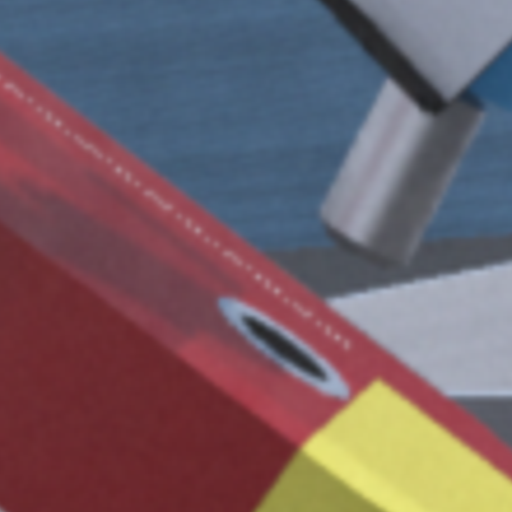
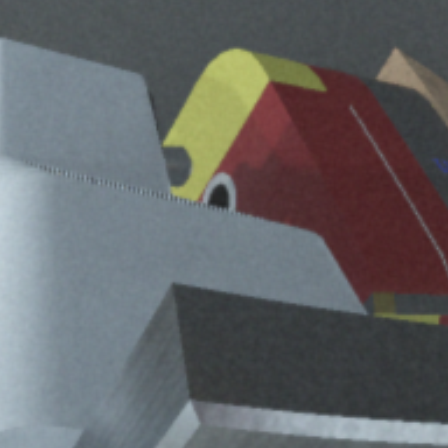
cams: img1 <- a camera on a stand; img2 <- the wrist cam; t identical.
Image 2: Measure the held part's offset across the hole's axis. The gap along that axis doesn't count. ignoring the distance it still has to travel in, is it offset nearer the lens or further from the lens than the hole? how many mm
nearer the lens, 3.1 mm
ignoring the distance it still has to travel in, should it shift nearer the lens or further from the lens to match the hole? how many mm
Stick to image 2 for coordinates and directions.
further from the lens, 3.1 mm
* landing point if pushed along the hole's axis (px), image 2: [234, 174]
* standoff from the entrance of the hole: 7.9 mm
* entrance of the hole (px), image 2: [218, 205]
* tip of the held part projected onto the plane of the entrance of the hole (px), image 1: [276, 366]
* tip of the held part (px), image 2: [184, 166]
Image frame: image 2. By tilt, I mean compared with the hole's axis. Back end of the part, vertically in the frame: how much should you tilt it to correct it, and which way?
7°, up
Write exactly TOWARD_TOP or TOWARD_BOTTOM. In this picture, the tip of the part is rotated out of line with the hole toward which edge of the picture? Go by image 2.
TOWARD_TOP
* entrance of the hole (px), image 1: [284, 348]
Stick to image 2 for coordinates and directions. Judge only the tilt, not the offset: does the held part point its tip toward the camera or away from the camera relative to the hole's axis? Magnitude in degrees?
5° away
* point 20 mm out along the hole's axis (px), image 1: [485, 61]
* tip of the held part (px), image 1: [357, 251]
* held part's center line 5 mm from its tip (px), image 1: [398, 171]
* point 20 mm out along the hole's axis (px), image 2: [87, 186]
